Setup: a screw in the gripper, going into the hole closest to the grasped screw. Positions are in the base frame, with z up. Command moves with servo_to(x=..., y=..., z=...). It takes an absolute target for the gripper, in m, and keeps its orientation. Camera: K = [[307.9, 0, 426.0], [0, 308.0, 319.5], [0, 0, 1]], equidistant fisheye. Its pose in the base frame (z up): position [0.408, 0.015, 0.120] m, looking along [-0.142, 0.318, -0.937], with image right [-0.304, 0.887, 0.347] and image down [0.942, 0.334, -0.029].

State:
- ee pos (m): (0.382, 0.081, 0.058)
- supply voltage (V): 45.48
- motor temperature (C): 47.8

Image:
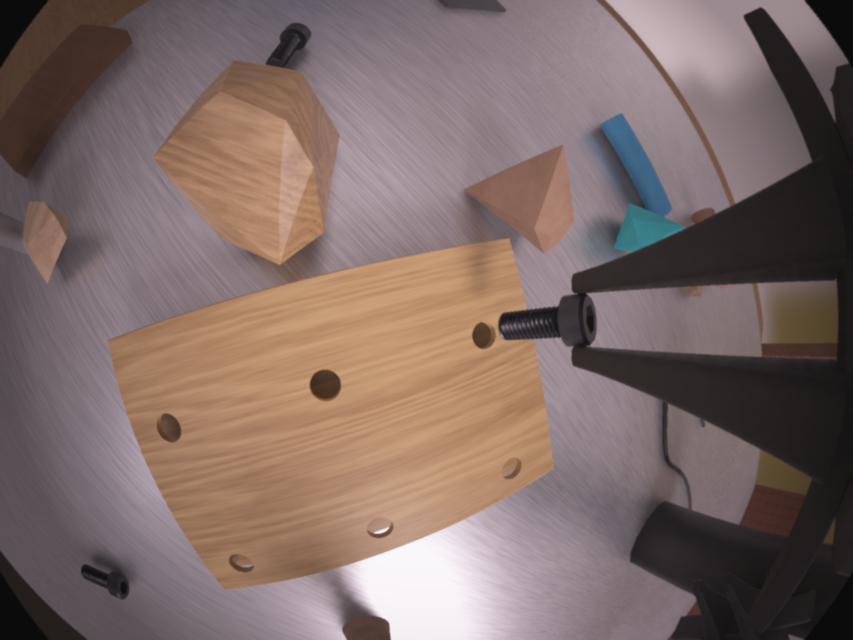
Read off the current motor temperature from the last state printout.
47.8 C
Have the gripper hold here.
servo_to(x=0.382, y=0.081, z=0.058)
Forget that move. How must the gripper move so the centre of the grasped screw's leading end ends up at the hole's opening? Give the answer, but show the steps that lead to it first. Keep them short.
Now at (0.382, 0.081, 0.058)
Move by (0.003, 0.001, -0.014)
x: 0.382 + 0.003 = 0.385
y: 0.081 + 0.001 = 0.082
z: 0.058 - 0.014 = 0.044
Answer: servo_to(x=0.385, y=0.082, z=0.044)
